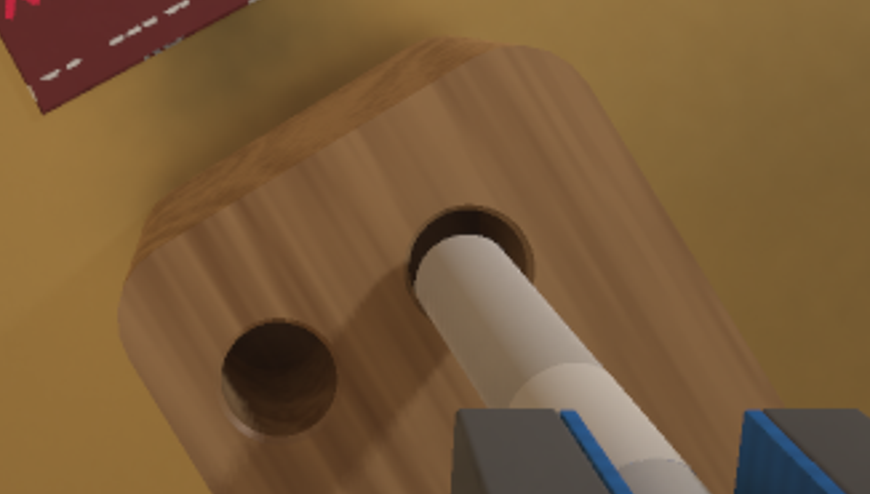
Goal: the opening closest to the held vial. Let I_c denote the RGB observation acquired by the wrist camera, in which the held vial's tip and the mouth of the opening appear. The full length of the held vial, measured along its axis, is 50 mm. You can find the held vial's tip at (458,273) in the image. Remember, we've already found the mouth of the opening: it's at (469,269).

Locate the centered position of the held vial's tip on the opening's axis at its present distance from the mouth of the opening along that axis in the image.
(473,273)
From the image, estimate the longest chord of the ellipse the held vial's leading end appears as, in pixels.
87 px
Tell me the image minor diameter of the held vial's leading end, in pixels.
72 px
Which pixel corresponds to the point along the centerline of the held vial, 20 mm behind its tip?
(540,383)
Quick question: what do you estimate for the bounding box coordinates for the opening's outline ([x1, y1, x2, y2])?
[410, 211, 528, 327]
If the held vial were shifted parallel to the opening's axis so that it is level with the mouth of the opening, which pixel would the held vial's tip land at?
(455,269)
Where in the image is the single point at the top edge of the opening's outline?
(469,210)
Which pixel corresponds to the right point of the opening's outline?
(528,269)
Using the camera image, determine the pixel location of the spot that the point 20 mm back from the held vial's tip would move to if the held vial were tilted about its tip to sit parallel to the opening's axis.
(509,330)
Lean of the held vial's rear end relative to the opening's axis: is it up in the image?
no
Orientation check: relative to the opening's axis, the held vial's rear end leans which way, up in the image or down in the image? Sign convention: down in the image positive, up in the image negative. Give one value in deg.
16
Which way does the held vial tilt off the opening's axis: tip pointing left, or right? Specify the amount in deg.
left, 9 degrees
